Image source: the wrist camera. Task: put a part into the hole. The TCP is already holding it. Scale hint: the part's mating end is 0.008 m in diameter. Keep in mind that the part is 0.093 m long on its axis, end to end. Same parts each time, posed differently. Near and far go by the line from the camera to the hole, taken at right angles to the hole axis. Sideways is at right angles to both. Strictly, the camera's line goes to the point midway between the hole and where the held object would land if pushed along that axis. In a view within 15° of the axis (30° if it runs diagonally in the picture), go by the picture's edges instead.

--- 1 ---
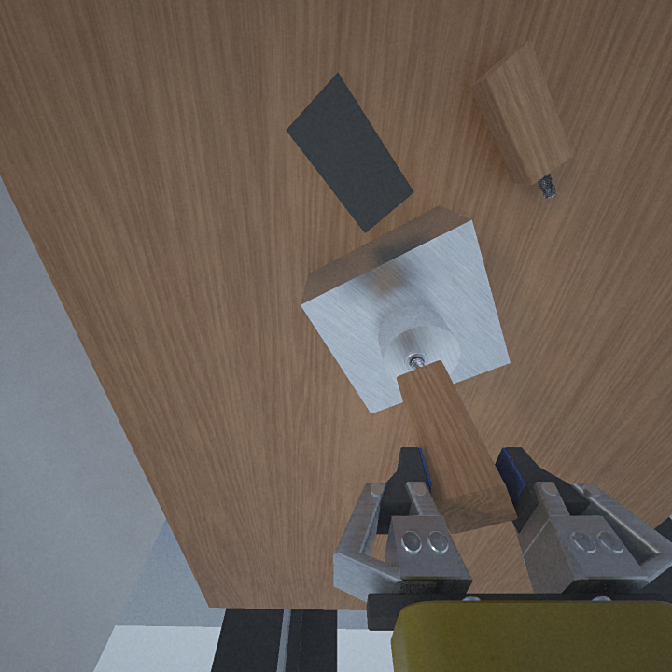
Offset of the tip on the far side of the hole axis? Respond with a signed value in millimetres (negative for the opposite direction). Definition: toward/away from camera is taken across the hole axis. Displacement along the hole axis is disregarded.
0.0

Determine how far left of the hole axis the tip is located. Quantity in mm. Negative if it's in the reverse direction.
0.0
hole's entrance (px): (416, 362)
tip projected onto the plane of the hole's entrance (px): (416, 362)

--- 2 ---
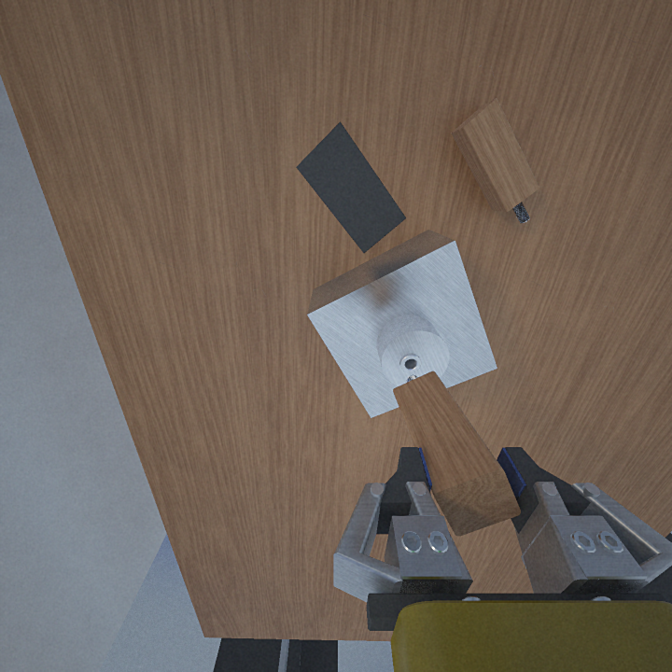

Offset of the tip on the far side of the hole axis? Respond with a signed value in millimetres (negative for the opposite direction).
-1.7

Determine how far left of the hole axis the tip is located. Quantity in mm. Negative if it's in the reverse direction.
3.2
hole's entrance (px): (411, 364)
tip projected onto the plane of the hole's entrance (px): (406, 364)
